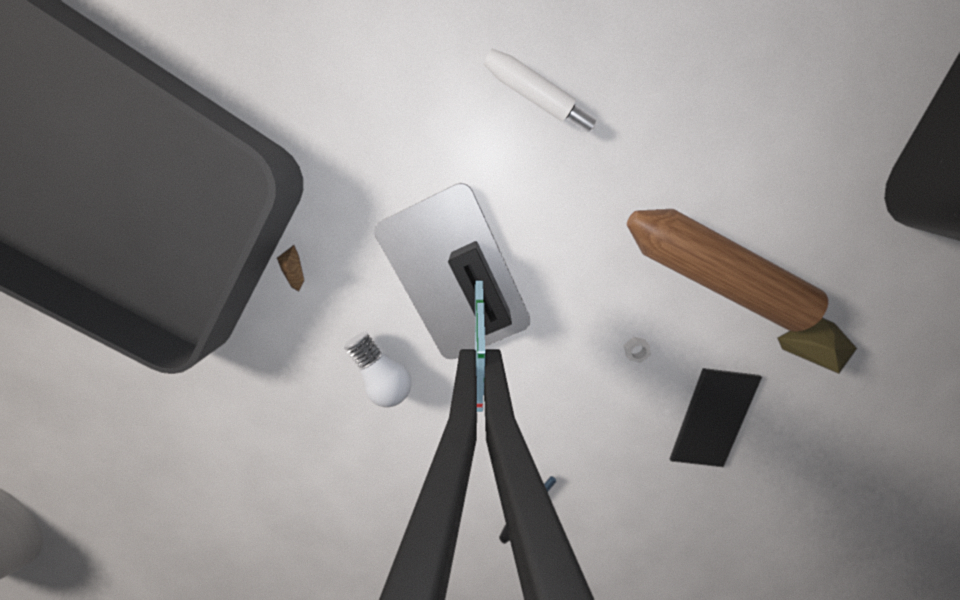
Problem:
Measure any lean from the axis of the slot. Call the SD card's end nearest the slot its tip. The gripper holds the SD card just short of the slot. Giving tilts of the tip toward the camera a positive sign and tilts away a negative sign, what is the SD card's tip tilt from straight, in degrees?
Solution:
+17°

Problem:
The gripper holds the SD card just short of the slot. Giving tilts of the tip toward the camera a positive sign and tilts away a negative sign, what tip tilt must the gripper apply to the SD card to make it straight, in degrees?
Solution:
-17°

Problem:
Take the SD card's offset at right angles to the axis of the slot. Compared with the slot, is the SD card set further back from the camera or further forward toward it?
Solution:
Further forward

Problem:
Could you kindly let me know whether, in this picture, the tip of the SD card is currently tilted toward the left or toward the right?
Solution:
The tip is tilted toward the left.

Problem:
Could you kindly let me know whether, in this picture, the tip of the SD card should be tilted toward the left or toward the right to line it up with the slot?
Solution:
The tip should be tilted toward the right.

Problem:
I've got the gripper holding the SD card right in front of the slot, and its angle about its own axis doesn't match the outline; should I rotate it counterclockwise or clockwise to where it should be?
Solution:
Rotate it 26° counterclockwise.

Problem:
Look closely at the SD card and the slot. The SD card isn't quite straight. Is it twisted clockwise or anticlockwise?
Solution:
clockwise

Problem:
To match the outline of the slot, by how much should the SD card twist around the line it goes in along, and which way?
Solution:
Anticlockwise, 26°.
